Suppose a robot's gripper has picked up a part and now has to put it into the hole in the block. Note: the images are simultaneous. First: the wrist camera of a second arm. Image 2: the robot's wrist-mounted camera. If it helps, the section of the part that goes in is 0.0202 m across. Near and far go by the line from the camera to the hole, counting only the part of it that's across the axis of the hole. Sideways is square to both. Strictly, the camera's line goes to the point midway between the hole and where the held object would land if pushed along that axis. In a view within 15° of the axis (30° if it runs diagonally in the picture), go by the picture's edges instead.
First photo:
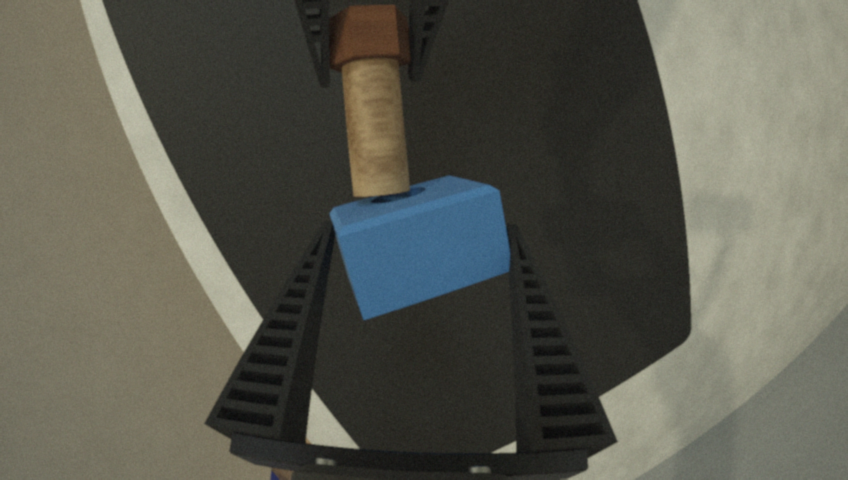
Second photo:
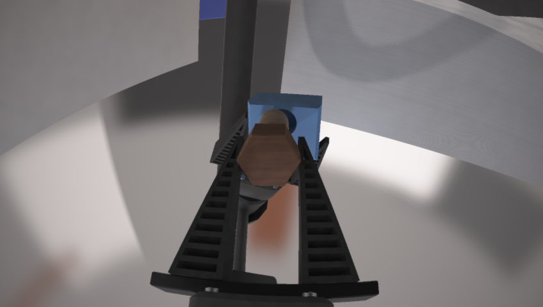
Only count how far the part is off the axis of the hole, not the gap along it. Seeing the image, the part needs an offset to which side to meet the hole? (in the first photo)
The right

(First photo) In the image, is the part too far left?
Yes

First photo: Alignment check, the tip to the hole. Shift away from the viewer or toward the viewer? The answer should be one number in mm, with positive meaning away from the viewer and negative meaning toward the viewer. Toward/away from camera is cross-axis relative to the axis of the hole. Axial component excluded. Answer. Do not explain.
1

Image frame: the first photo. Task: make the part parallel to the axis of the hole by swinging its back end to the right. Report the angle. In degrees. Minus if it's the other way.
-8.1

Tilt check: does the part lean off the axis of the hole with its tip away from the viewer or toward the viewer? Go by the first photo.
Toward

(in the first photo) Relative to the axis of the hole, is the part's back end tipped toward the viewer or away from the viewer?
Away
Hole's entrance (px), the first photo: [398, 195]
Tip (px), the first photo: [381, 192]
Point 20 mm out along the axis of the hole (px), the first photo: [385, 140]
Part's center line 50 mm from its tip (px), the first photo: [369, 55]
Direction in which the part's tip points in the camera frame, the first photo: [0.09, 0.98, 0.20]
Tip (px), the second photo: [273, 123]
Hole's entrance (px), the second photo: [282, 122]
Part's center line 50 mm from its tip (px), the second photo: [270, 150]
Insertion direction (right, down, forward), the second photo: [0.20, -0.43, 0.88]
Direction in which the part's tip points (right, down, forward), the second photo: [0.05, -0.38, 0.92]
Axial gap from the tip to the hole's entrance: 2 mm
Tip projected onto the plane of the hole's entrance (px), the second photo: [274, 122]
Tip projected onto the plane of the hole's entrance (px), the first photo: [383, 199]
